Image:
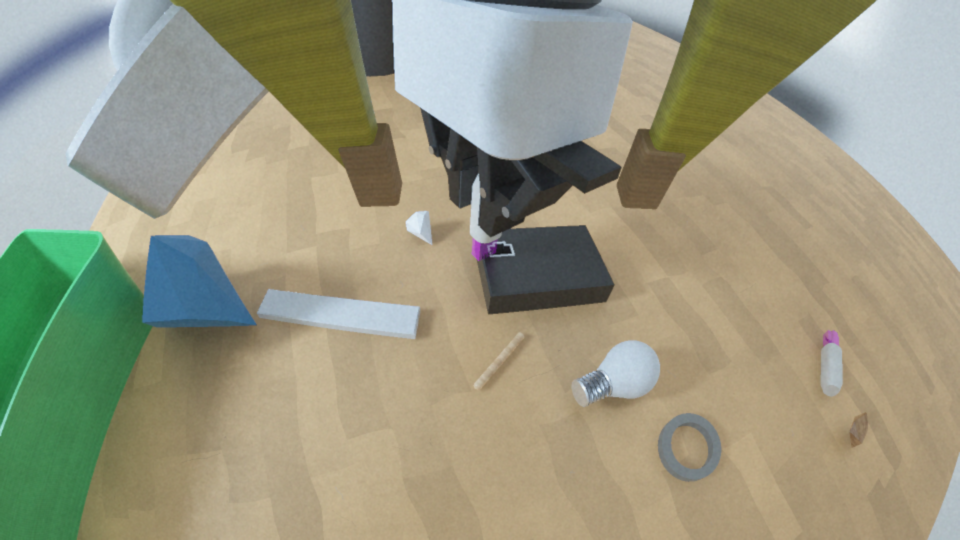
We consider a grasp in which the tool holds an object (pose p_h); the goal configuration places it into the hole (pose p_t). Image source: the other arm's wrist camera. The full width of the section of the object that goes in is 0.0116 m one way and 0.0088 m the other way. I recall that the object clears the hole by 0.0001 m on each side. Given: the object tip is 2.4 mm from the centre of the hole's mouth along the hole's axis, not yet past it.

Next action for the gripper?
Turn the object 27.7 degrees clockwise, as seen from its top. Shift the object 9.3 mm right and 6.5 mm away from the camera. Then push it straight in.
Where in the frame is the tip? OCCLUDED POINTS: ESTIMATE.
(483, 253)
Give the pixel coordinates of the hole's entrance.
(500, 250)
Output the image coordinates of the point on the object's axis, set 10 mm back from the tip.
(485, 240)
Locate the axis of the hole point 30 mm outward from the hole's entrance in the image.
(506, 208)
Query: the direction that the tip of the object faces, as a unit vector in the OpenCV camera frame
[-0.06, 0.67, 0.74]
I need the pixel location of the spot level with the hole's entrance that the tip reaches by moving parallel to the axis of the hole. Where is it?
(483, 256)
